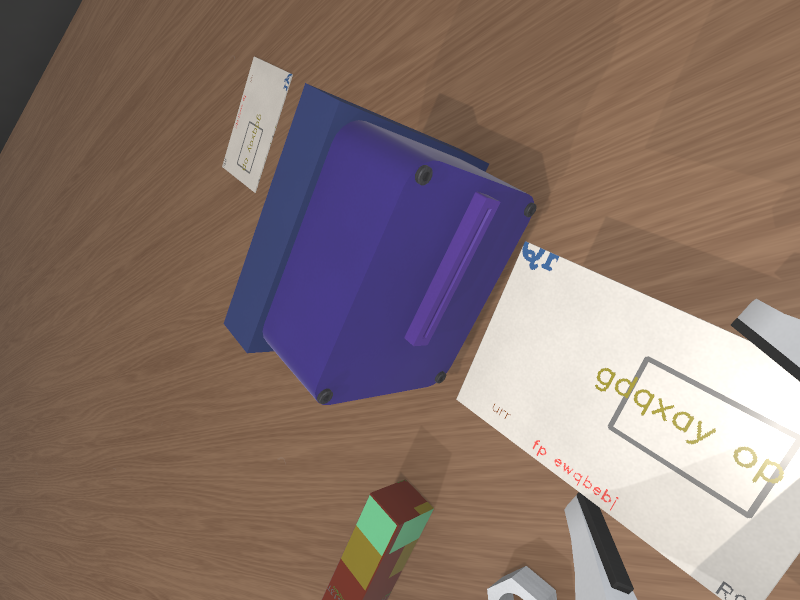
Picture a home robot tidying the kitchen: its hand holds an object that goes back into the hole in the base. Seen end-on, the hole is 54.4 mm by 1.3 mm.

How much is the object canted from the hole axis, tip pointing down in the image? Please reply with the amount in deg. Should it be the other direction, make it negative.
5
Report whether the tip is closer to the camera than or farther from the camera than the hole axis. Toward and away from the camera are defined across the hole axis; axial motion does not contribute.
closer
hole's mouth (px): [455, 276]
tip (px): [489, 323]
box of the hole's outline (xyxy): [424, 212, 488, 335]
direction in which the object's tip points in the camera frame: [-0.67, -0.44, 0.60]
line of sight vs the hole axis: 59°
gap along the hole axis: 32.0 mm
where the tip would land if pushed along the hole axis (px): [420, 272]
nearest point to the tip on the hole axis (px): [521, 324]
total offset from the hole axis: 21.0 mm
